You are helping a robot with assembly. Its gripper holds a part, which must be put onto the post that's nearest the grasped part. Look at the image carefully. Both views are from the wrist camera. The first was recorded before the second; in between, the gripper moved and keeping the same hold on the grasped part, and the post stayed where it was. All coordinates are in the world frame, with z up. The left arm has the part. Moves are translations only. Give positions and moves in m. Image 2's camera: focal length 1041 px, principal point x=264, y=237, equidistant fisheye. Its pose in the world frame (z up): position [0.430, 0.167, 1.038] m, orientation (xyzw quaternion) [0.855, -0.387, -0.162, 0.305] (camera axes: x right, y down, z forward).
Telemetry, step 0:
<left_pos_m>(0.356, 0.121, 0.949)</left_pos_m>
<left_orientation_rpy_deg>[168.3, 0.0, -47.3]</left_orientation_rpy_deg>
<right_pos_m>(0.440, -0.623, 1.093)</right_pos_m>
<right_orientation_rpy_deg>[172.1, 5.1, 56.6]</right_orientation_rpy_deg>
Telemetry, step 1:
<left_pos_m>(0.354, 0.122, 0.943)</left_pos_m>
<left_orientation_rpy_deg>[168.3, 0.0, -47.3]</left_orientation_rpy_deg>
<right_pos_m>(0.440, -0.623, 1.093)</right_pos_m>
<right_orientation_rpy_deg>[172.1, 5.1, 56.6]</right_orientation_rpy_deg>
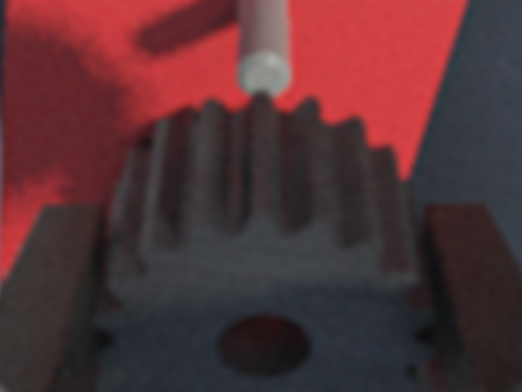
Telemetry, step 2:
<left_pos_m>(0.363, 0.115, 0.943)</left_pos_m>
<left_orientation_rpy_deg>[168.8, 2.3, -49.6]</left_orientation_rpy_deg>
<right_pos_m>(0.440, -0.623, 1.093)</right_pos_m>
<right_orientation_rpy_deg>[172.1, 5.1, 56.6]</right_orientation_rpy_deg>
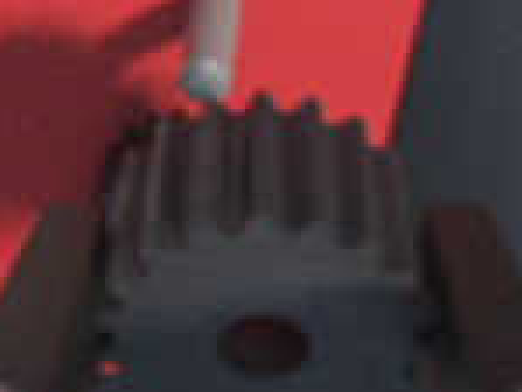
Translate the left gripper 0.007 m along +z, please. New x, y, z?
(0.363, 0.115, 0.950)
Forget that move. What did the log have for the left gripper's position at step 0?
(0.356, 0.121, 0.949)
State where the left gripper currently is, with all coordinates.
(0.363, 0.115, 0.943)
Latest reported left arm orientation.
[168.8, 2.3, -49.6]
